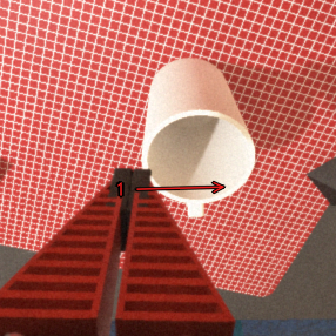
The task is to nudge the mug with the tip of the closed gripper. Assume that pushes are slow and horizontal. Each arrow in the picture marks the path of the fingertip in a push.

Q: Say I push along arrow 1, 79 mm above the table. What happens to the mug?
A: It slides, and turns counterclockwise by about 30° (seen from above).

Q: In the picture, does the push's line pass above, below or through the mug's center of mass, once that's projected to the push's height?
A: Below it

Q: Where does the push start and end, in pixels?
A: From (136, 189) to (222, 187)
